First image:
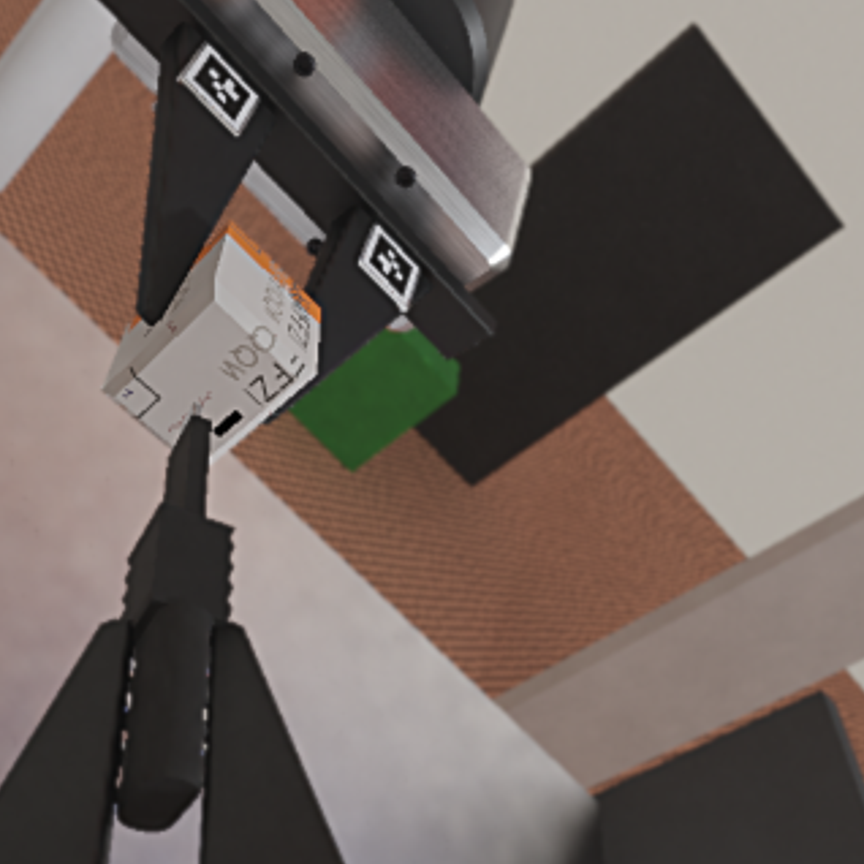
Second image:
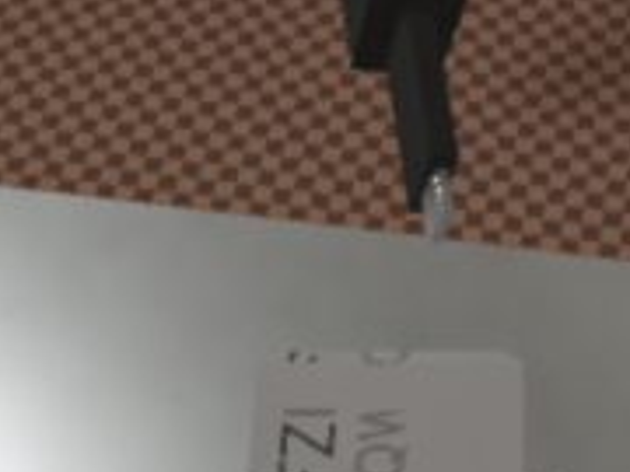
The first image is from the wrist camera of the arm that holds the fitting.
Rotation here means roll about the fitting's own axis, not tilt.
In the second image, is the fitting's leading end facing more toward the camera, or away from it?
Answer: Toward
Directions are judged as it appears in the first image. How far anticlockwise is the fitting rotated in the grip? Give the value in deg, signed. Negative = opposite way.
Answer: -25
